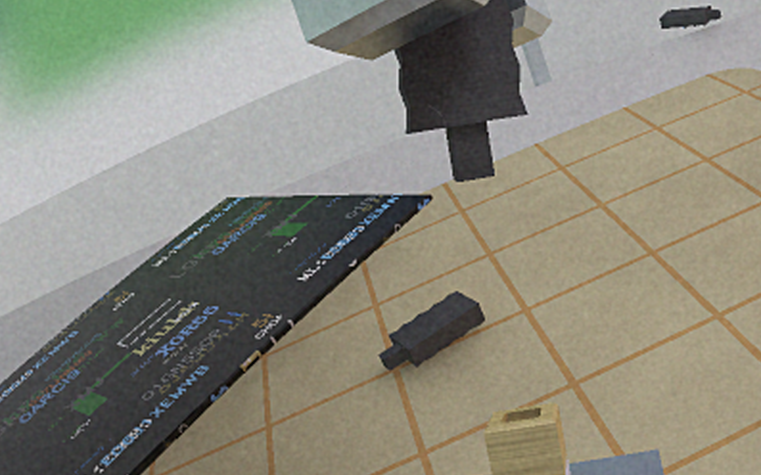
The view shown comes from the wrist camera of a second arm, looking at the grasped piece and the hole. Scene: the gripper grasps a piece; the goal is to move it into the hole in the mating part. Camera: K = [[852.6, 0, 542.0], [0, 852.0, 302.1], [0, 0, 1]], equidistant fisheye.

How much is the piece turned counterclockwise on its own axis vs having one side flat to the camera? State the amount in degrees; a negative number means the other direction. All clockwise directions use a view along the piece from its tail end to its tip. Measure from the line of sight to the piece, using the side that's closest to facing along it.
8
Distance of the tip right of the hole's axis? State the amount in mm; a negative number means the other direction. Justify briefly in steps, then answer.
Tip at [474, 178], hole at [521, 415]
Gap along the axis ≈ 27.1 mm
Pushed straight in, it lands at [519, 427]
Its miss has a component of 4.0 px left
Scale that way ≈ 8.99 px/mm
Offset = 4.0 / 8.99 = 0.4 mm
Answer: -0.4
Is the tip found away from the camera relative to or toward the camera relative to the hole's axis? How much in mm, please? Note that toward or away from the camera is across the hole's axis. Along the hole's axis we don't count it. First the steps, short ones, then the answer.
Tip at [474, 178], hole at [521, 415]
Gap along the axis ≈ 27.1 mm
Pushed straight in, it lands at [519, 427]
Its miss has a component of 11.9 px toward the camera
Scale that way ≈ 2.2 px/mm
Offset = 11.9 / 2.2 = 5.4 mm
Answer: Toward, 5.4 mm
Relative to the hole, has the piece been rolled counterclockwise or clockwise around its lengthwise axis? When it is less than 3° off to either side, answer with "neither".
Counterclockwise
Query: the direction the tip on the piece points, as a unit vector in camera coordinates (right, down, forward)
[0.15, 0.96, 0.22]
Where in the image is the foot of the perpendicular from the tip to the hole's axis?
[478, 179]
